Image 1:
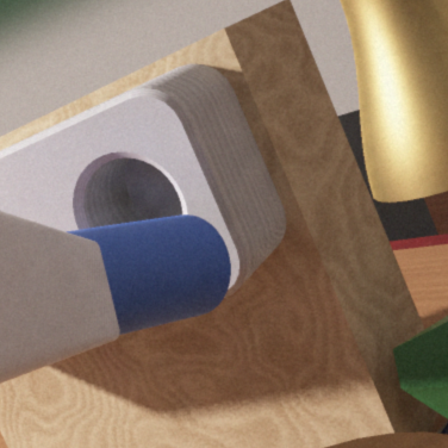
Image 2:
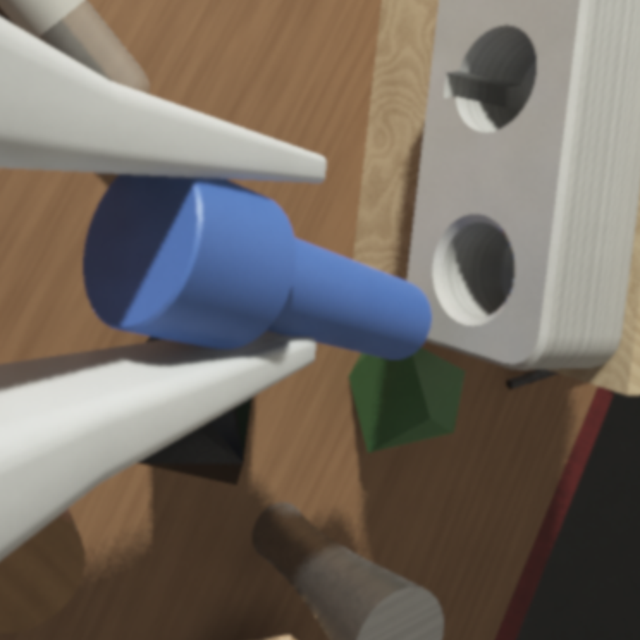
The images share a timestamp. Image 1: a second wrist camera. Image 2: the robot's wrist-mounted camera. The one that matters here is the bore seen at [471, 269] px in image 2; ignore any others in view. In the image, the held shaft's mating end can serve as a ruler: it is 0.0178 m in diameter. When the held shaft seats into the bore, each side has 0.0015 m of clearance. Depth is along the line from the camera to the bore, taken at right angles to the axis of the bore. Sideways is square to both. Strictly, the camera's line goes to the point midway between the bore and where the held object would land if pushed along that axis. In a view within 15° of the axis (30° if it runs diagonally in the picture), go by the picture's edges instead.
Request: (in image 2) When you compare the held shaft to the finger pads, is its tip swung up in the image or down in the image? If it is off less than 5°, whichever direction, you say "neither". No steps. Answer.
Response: Down
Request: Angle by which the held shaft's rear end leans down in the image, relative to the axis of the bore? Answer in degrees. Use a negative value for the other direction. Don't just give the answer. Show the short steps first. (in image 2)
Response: Tip at x=395, y=319
50 mm back along its center line: x=246, y=273
If it were straight, that would be at x=189, y=316
The difference has a component of 45.6 px up in the image
At about 5.5 px/mm, that's 45.6 / 5.5 = 8.3 mm
Its rear end leans asin(8.3 / 50) = 10° that way, so its tip points down in the image
Answer: -10
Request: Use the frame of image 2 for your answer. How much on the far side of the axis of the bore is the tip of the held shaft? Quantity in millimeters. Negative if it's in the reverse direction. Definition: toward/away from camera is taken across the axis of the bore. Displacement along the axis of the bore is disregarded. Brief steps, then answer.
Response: Image 2: tip at x=395, y=319, bore at x=471, y=269
Image 1: tip at x=189, y=265, bore at x=128, y=213
Let g be the gap along the axis, d the offset away from image 2's camera, and s the offset downward in image 2
s ≈ 11.7 mm
In image 2 it looks 15.6 mm out along the axis: 0.71 g + 0.71 d - 0.04 s = 15.6
In image 1 it looks 13.7 mm across the axis (down is positive): 0.99 d + 0.11 s = 13.7
Solving: g = 10.1 mm, d = 12.5 mm
Answer: +12.5
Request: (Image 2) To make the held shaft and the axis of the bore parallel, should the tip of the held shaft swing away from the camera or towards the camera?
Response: Towards
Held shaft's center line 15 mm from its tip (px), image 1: x=128, y=277
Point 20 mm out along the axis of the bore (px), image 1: x=77, y=249
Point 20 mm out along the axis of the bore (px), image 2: x=398, y=264
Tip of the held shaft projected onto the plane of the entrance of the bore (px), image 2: x=430, y=320
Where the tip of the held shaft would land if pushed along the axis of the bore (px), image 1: x=211, y=244
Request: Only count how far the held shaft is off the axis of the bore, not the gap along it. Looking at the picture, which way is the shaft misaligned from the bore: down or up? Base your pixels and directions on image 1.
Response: Down
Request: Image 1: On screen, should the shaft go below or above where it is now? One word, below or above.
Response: above
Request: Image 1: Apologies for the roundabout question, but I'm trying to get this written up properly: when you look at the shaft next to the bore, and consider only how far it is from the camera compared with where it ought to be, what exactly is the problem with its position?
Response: It's too close to the camera
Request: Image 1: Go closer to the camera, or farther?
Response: Farther.
